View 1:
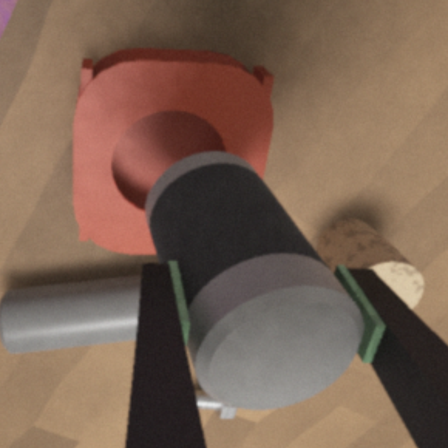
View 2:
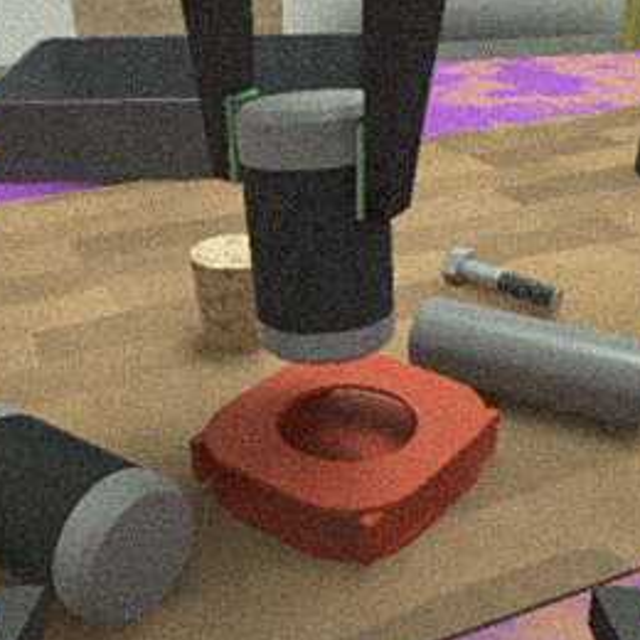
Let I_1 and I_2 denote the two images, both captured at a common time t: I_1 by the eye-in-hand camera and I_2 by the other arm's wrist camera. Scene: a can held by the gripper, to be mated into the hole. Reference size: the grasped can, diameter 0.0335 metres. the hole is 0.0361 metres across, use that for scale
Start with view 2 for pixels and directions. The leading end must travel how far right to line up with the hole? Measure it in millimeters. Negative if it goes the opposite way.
4.9
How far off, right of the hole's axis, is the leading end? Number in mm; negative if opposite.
-4.9
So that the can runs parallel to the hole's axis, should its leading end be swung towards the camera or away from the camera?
Away
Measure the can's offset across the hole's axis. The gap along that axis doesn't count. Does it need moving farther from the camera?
No.
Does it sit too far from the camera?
Yes.
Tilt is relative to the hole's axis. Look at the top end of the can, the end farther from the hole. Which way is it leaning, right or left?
Left
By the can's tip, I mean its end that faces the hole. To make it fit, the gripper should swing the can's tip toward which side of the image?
Left
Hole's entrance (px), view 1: [169, 165]
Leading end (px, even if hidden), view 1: [202, 201]
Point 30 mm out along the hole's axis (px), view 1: [182, 215]
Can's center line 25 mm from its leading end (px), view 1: [231, 257]
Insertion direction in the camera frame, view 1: [-0.04, -0.49, 0.87]
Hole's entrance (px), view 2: [347, 420]
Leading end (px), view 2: [327, 341]
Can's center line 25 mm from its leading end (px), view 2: [320, 241]
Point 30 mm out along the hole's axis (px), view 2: [347, 314]
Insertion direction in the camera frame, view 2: [0.01, 0.81, 0.58]
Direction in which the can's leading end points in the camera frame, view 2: [0.07, 0.87, 0.48]
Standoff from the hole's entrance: 19.8 mm
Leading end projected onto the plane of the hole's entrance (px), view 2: [328, 408]
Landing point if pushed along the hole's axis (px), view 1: [191, 170]
